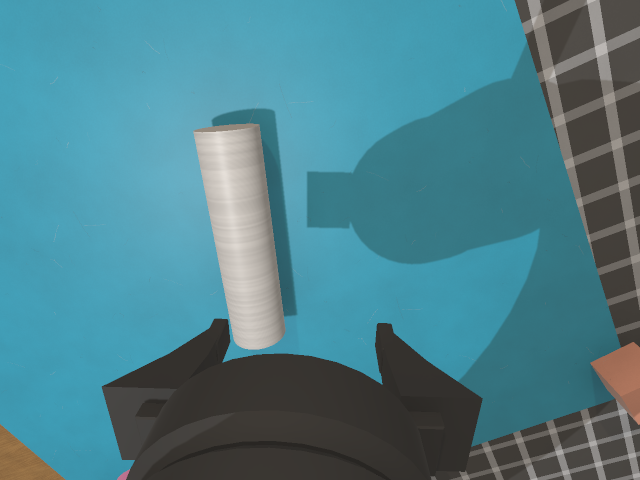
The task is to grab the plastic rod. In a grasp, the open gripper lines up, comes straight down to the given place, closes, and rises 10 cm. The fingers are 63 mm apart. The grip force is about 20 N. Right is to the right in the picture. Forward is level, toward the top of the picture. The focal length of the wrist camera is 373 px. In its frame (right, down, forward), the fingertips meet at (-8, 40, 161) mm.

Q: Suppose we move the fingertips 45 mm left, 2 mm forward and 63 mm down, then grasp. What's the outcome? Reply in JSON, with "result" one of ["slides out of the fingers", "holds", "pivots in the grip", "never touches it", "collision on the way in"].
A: {"result": "never touches it"}

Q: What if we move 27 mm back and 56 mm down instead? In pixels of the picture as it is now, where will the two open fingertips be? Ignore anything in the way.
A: (257, 311) and (362, 313)

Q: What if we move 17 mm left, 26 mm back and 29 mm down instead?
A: (216, 336) and (334, 339)

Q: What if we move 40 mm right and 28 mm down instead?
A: (323, 297) and (450, 300)

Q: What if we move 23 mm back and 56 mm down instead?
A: (256, 305) and (363, 307)
